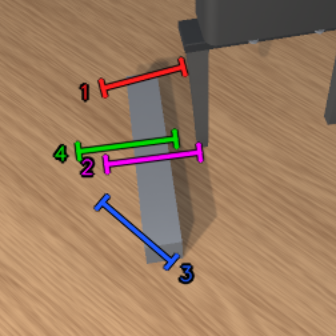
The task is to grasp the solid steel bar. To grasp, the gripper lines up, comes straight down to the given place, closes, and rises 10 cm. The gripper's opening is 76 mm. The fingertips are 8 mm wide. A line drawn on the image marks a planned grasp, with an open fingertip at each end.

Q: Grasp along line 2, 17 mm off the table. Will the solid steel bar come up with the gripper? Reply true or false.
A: true
